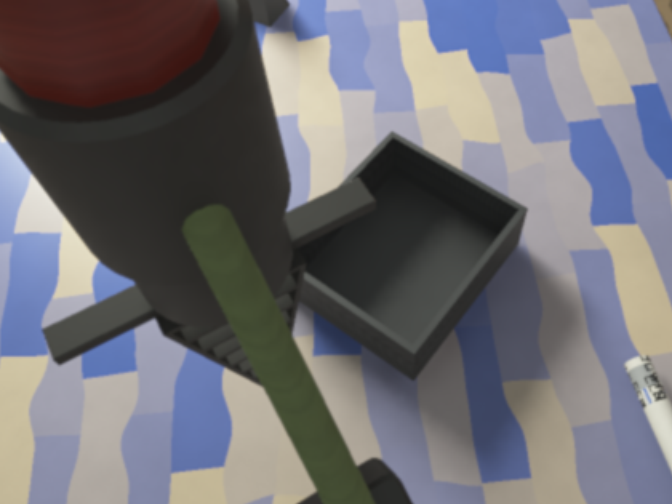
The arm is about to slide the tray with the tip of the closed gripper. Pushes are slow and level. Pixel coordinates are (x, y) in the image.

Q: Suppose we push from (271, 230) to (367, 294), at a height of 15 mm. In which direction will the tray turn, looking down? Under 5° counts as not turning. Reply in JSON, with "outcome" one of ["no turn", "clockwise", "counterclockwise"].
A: {"outcome": "counterclockwise"}
